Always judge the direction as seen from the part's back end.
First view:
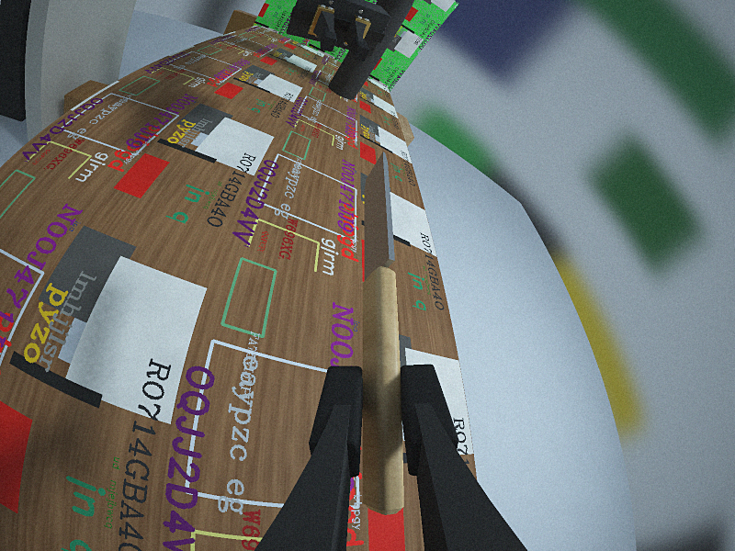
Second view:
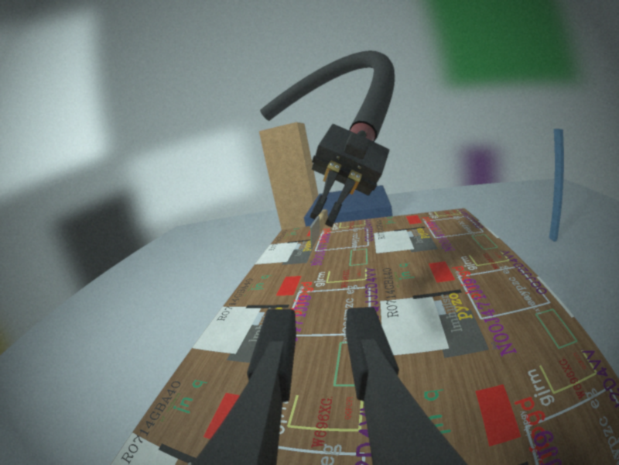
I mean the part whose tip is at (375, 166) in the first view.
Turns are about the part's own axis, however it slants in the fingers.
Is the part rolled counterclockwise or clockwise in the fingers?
Clockwise
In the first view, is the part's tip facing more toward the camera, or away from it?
Away
